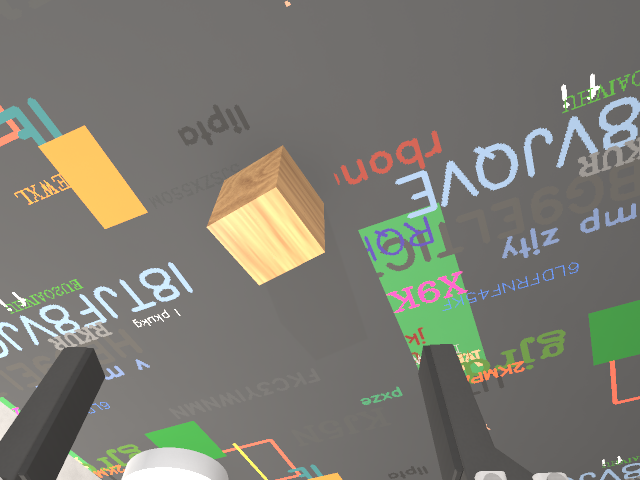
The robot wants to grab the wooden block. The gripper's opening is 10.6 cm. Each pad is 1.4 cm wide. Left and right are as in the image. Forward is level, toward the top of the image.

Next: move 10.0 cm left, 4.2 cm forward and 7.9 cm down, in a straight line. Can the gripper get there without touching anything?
Yes.

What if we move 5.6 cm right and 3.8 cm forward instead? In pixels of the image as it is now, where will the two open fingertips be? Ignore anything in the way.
[259, 272] and [631, 269]

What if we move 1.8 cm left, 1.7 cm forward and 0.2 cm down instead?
[31, 321] and [368, 318]

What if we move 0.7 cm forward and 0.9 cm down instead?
[104, 327] and [417, 325]
